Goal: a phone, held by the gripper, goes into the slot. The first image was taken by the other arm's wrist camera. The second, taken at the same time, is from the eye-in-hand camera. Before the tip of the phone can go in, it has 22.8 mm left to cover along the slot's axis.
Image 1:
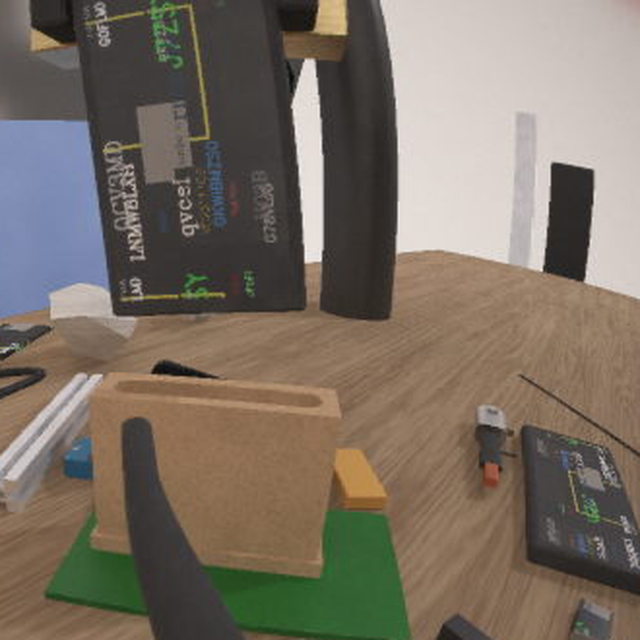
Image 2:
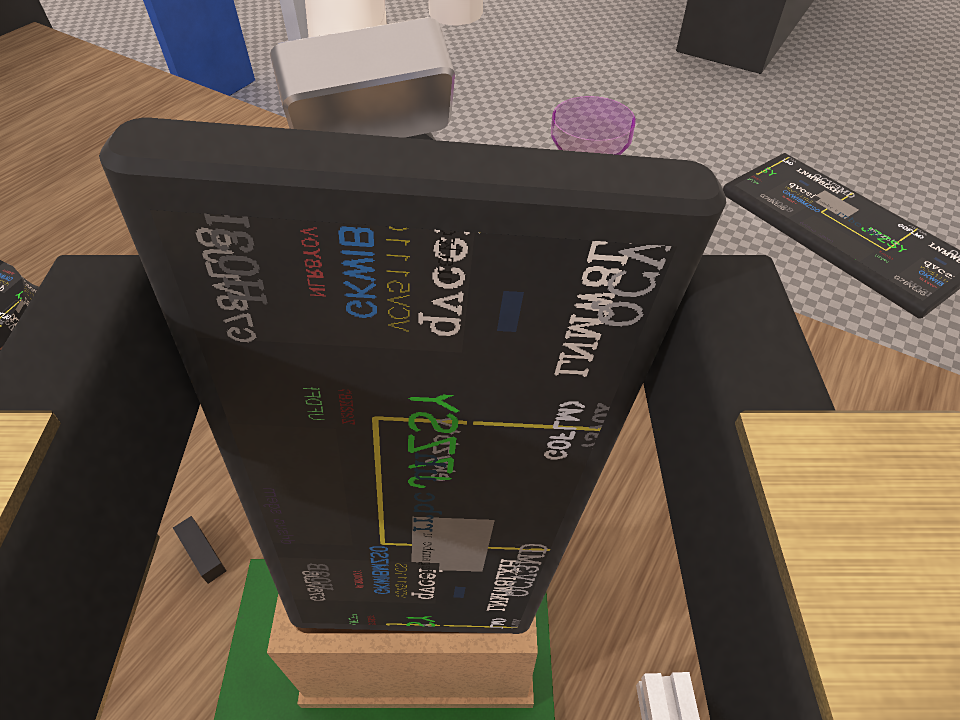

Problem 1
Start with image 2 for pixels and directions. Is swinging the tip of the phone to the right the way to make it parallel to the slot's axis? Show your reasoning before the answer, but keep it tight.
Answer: Tip at [411, 614]
50 mm back along its center line: [414, 527]
If it were straight, that would be at [391, 525]
The difference has a component of 21.9 px to the right
At about 5.3 px/mm, that's 21.9 / 5.3 = 4.1 mm
Its rear end leans asin(4.1 / 50) = 5° that way, so its tip points to the left
Final answer: yes
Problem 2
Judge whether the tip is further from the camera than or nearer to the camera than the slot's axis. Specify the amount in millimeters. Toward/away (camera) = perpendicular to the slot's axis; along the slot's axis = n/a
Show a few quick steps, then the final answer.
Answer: Image 2: tip at [411, 614], slot at [405, 610]
Image 1: tip at [208, 311], slot at [216, 391]
Let g be the gap along the axis, d the offset away from image 2's camera, and s the offset to the right in image 2
s ≈ 1.5 mm
In image 2 it looks -1.3 mm out along the axis: 0.34 g + 0.94 d - 0.01 s = -1.3
In image 1 it looks 24.5 mm out along the axis: 0.94 g - 0.35 d - 0.07 s = 24.5
Solving: g = 22.6 mm, d = -9.5 mm
Final answer: nearer, 9.5 mm
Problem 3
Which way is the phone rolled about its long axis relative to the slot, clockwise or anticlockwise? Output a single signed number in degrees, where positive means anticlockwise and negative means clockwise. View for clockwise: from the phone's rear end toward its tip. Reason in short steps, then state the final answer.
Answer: Across its tip, its midline runs from [295, 610] to [525, 617]
Matched to the slot, that would run from [295, 610] to [525, 617]
So it's rolled about 0°
Final answer: 0
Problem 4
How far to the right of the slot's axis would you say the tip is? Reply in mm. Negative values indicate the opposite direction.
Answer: +1.5
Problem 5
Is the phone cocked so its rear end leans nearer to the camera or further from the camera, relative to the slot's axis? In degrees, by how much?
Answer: nearer, 2 degrees
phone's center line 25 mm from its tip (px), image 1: [200, 230]
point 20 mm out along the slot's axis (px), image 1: [218, 327]
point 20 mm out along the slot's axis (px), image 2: [398, 584]
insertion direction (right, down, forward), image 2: [0.00, 0.64, 0.77]
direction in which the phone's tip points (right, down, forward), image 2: [-0.09, 0.63, 0.77]
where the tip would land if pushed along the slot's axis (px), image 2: [418, 642]
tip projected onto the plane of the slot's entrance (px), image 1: [206, 381]
